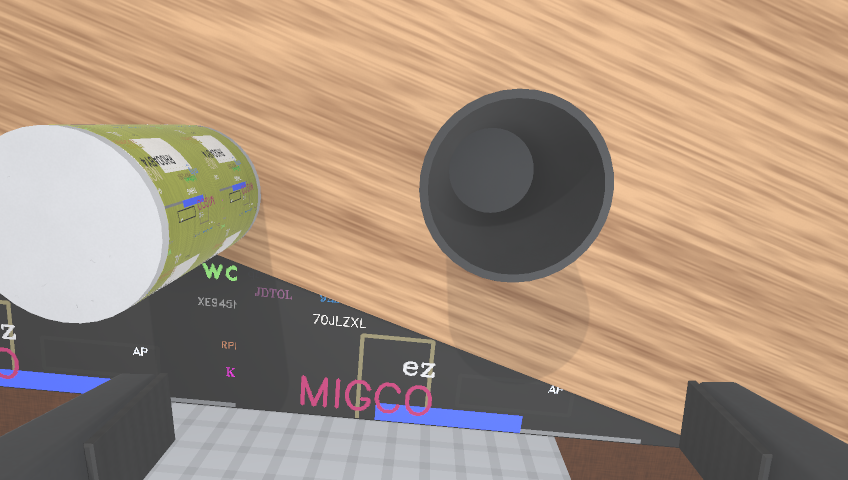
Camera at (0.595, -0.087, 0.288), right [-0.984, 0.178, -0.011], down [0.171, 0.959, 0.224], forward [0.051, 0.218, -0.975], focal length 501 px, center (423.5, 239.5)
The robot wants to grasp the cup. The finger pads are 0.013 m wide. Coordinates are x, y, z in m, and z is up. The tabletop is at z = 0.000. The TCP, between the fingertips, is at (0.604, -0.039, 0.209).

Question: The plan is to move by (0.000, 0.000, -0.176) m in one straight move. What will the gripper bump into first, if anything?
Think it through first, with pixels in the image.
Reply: Path of the gripper's tip: (426, 410) to (428, 221)
Height above the table: 0.209 m to 0.032 m
After 0.122 m, a finger hits the cup at (555, 264).
Answer: The cup
